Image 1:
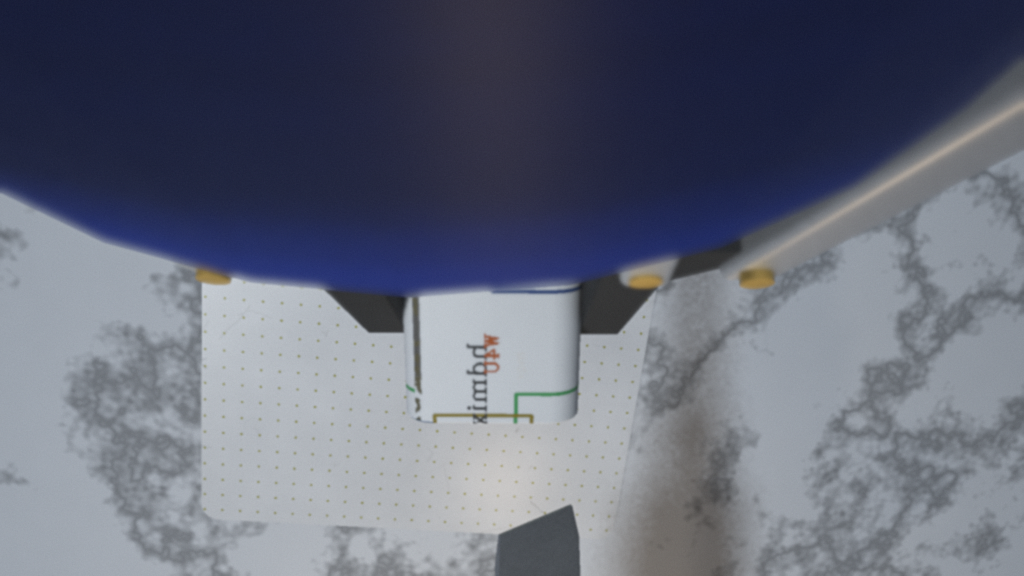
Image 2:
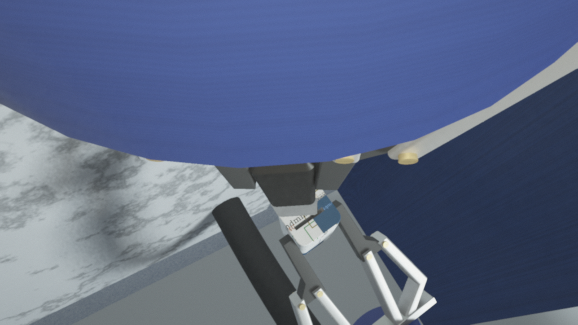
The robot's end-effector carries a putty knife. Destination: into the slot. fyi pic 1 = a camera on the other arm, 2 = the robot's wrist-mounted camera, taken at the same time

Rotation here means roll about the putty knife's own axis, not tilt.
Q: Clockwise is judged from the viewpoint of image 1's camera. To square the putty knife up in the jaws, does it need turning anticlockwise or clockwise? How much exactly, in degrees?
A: Anticlockwise, 4°
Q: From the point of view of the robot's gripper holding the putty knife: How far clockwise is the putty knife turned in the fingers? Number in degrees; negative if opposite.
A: -4
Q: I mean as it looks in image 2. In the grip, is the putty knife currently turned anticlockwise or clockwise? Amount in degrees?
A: Anticlockwise, 4°
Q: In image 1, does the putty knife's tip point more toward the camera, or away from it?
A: Toward
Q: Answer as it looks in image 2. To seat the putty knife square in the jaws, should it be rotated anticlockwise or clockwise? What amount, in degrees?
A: Clockwise, 4°
